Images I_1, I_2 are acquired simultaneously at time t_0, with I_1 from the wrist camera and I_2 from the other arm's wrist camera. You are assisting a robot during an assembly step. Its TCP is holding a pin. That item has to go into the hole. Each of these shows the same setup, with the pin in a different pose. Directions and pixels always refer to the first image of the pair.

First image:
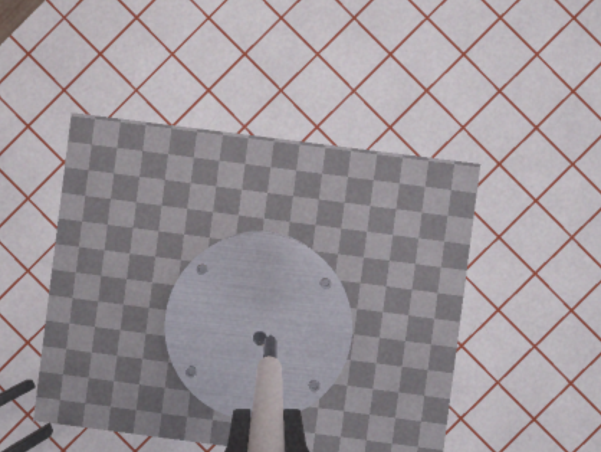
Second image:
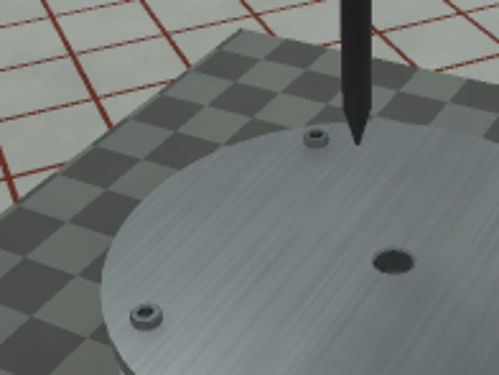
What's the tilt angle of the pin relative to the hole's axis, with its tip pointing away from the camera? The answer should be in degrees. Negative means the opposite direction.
-1

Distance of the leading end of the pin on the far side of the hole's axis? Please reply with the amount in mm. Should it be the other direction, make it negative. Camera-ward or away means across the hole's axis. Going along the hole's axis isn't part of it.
-10.1

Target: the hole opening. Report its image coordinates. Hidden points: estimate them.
[259, 338]

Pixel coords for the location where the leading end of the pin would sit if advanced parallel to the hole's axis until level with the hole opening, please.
[270, 321]

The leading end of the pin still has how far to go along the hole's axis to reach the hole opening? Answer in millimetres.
22.3 mm

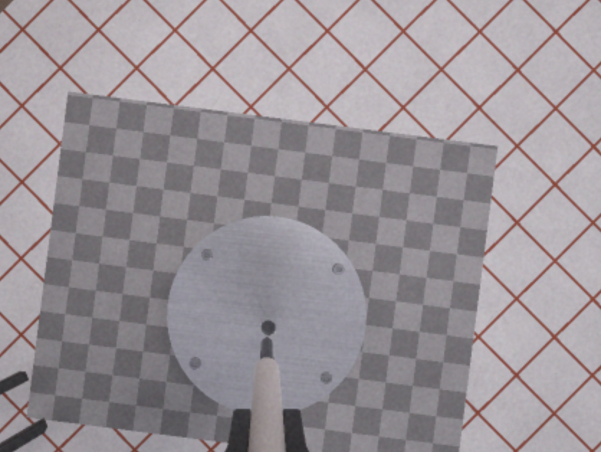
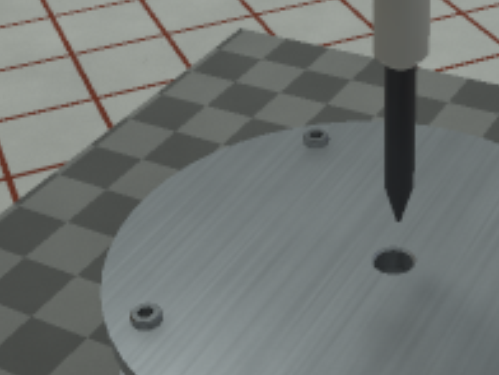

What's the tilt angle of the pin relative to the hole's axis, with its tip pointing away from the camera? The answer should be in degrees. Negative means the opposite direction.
0

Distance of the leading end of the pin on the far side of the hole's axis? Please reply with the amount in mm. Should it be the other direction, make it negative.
1.1

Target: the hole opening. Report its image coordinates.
[268, 328]

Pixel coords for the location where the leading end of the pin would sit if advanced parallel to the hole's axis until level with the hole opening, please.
[266, 330]

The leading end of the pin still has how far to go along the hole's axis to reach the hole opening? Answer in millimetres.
10.8 mm

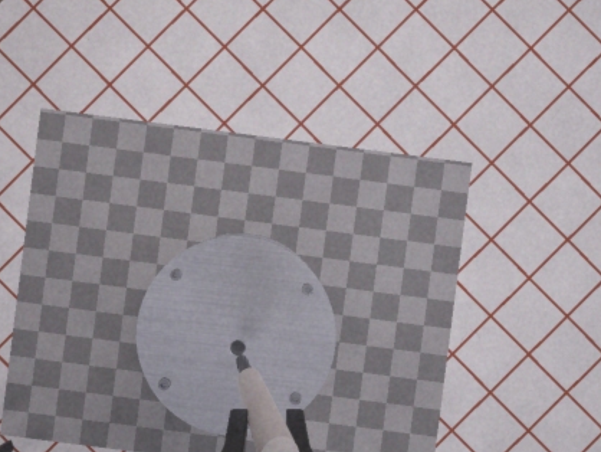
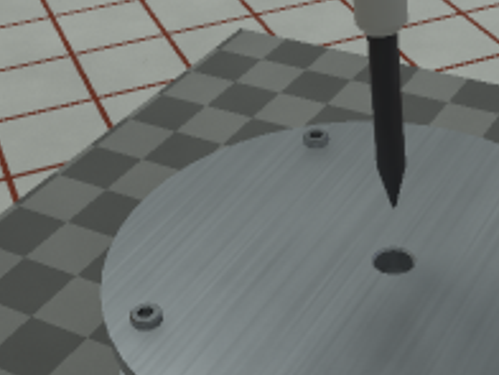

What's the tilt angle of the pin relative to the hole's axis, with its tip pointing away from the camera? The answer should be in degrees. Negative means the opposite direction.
10

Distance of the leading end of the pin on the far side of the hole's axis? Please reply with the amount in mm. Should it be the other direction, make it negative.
-1.1

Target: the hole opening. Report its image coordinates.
[237, 348]

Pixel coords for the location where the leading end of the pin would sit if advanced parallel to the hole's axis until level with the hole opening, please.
[241, 347]

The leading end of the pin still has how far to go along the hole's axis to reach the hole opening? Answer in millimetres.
12.0 mm

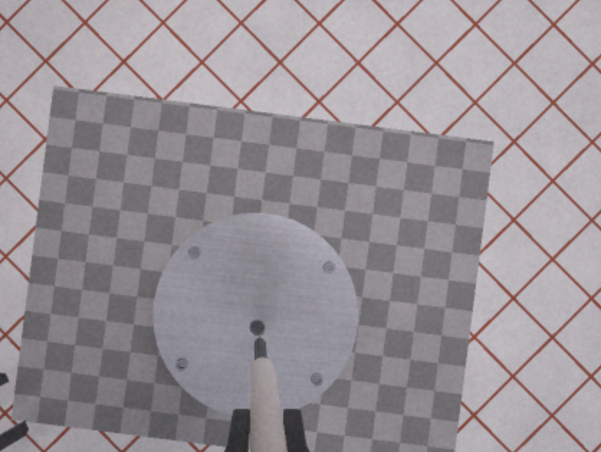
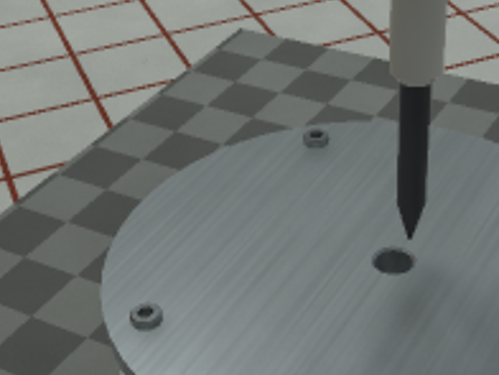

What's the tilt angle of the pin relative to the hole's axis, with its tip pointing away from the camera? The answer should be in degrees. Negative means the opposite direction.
0

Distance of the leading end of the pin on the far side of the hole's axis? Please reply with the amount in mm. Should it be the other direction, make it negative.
2.8

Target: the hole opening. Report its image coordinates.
[257, 328]

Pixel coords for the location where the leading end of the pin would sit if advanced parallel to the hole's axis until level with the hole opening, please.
[259, 333]

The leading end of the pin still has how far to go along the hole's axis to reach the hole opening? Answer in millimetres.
5.5 mm

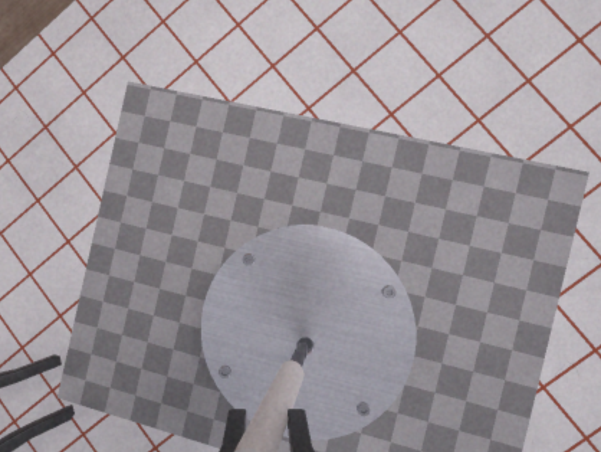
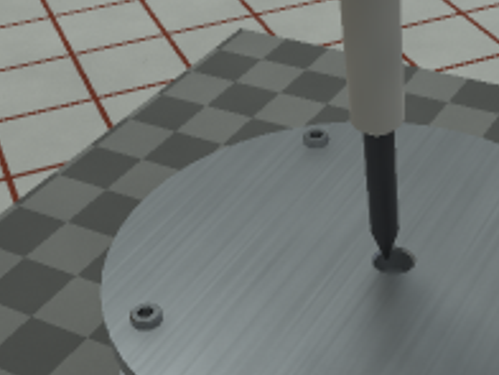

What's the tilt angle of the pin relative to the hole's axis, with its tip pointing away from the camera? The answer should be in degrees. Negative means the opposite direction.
1

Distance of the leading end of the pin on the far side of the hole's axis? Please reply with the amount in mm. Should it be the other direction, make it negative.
-1.5

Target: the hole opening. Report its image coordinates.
[305, 345]

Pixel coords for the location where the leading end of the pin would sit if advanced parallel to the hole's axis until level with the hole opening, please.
[305, 342]

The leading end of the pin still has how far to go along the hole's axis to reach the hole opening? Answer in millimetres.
0.2 mm
